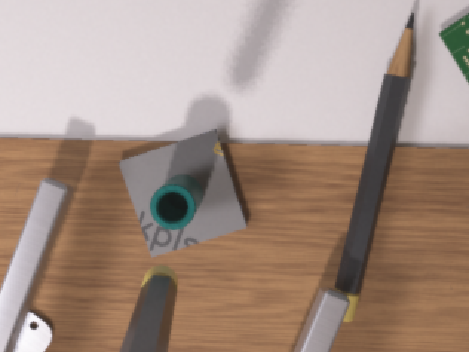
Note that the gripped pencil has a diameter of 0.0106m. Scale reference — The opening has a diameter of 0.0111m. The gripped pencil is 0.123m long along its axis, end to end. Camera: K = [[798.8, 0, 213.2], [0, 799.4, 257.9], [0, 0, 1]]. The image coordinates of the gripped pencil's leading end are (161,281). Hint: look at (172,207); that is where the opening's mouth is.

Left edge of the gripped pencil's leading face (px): (147,281)
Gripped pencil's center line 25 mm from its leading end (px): (156,301)
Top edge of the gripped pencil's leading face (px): (161,267)
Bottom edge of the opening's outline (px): (172,222)
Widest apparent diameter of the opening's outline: 31 px
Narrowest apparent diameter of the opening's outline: 30 px
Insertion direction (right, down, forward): [0.06, -0.20, 0.98]
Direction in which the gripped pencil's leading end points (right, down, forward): [-0.01, -0.20, 0.98]
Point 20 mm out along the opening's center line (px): (166,215)
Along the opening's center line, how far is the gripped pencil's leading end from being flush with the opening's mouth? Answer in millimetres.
Can't tell exactly when looking along the axis: about 22 to 52 mm. A side view would help.
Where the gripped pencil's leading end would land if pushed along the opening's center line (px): (176,253)
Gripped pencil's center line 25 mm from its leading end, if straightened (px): (150,301)
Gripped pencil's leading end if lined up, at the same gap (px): (157,226)
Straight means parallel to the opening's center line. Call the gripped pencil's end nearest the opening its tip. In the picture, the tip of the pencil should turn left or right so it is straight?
right
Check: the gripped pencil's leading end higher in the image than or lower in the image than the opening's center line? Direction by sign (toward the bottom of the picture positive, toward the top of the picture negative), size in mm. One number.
17.2
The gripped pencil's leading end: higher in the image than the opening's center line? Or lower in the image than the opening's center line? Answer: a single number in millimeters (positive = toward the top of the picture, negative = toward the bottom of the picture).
-17.2
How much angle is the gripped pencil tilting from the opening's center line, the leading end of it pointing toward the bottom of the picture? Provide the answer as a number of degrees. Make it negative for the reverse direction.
0.1
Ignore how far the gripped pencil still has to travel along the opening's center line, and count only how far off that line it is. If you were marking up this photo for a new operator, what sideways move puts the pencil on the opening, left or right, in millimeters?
Left, 1.1 mm
